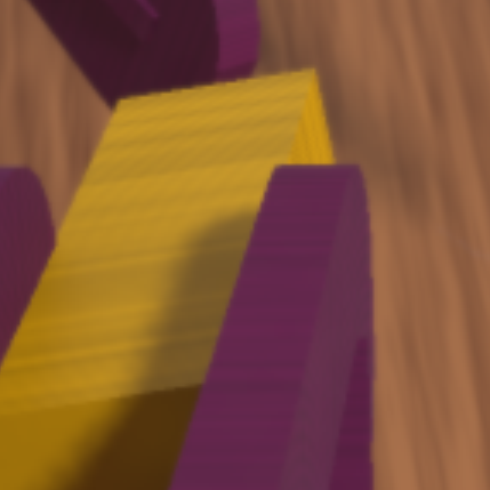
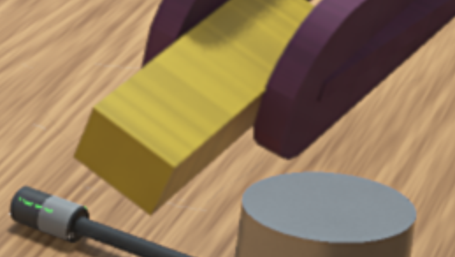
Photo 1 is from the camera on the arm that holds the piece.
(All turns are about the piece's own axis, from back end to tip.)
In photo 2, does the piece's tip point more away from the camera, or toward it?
Toward
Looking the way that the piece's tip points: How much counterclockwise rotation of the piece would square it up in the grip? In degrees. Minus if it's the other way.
-9
